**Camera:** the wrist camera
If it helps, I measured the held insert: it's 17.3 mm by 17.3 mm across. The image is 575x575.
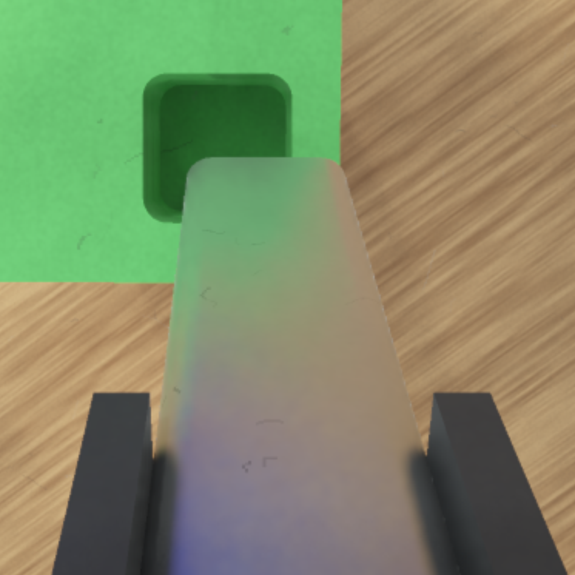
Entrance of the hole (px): (217, 148)
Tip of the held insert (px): (265, 230)
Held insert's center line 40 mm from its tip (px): (282, 464)
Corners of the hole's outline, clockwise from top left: (142, 73), (292, 73), (291, 223), (142, 222)
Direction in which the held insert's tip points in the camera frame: [0.00, -0.43, 0.90]
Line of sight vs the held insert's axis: 25 degrees
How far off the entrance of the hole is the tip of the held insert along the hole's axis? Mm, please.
Can't tell exactly when looking along the axis: about 0 to 10 mm. A side view would help.
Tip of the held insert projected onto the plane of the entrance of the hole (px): (264, 225)
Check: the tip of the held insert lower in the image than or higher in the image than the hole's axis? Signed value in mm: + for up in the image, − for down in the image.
-9
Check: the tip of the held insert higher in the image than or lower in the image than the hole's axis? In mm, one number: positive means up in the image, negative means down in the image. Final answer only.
-9
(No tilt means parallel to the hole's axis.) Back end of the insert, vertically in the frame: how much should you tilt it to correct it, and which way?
20°, up
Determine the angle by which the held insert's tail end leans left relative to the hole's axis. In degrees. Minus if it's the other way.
-1
